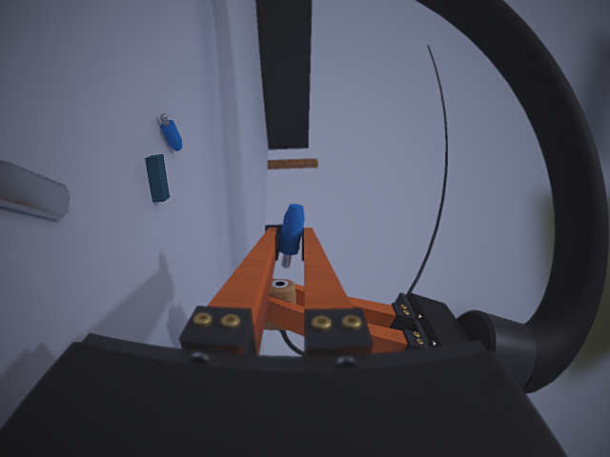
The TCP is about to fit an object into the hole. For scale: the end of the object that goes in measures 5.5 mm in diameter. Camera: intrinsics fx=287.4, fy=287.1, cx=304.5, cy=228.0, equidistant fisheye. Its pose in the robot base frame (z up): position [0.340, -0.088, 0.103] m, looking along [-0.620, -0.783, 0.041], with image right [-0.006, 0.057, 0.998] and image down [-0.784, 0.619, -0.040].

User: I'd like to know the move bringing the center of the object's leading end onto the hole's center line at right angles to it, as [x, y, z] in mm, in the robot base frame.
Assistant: [0.2, 0.3, -3.6]
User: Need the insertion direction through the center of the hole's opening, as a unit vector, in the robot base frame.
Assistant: [-0.94, 0.35, -0.03]
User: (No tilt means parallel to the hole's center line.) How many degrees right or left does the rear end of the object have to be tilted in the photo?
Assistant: 10° left.
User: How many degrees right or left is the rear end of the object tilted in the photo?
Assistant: 10° right.
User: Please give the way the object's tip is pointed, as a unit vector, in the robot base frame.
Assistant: [-0.93, 0.30, -0.21]
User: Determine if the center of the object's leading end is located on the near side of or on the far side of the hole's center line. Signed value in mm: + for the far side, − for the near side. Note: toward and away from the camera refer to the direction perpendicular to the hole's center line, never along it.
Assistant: +0.2
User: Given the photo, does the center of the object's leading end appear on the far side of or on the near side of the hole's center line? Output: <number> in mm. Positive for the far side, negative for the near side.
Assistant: +0.2
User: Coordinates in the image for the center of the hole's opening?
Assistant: [280, 283]
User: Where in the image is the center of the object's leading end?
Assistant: [285, 266]
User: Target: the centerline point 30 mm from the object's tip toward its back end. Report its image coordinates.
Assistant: [293, 221]
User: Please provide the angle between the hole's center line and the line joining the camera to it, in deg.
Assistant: 61 deg
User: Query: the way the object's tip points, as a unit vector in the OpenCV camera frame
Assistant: [-0.19, 0.93, 0.33]
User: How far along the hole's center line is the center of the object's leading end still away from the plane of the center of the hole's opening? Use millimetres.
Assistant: 11.8 mm
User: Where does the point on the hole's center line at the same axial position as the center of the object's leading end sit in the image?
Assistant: [279, 267]
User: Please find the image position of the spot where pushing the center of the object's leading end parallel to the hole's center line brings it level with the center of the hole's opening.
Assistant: [285, 283]
